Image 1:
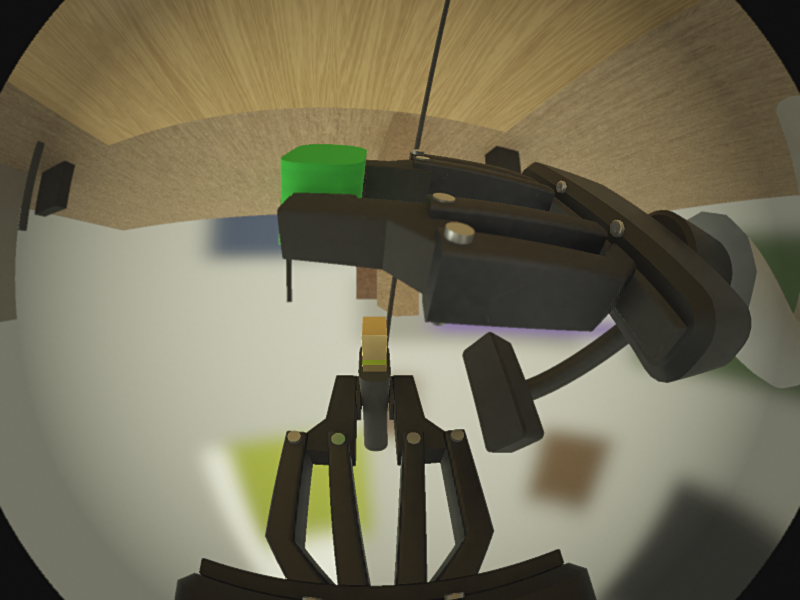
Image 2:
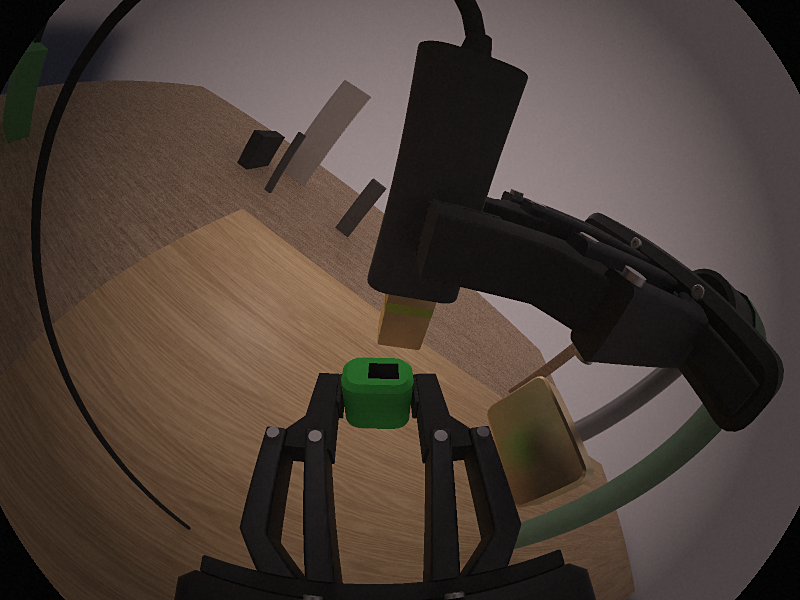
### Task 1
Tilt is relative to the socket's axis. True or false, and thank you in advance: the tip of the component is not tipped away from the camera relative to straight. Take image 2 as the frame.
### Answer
False

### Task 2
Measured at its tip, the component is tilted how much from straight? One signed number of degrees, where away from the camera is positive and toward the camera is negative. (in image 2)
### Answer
+5°

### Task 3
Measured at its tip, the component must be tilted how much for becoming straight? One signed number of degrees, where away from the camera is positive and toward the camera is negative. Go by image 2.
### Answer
-5°

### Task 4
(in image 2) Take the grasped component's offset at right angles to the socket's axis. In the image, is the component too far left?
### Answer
No

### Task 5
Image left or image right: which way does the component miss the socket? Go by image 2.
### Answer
Image right

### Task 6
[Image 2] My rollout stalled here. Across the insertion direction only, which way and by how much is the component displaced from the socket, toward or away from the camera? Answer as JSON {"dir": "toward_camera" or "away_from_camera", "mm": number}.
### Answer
{"dir": "toward_camera", "mm": 18.3}

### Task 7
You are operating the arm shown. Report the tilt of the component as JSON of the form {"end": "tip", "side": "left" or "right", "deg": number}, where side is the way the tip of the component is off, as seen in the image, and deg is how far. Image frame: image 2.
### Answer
{"end": "tip", "side": "left", "deg": 9}

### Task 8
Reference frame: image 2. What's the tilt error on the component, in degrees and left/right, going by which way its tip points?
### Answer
9° left
